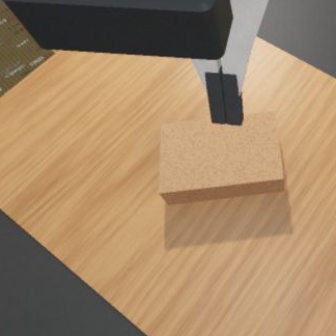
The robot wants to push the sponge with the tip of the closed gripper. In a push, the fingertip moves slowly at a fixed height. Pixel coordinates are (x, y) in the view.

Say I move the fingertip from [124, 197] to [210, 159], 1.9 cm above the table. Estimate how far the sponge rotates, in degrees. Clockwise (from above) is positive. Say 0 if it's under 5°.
0

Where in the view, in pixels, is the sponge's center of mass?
[222, 157]

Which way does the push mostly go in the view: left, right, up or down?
right
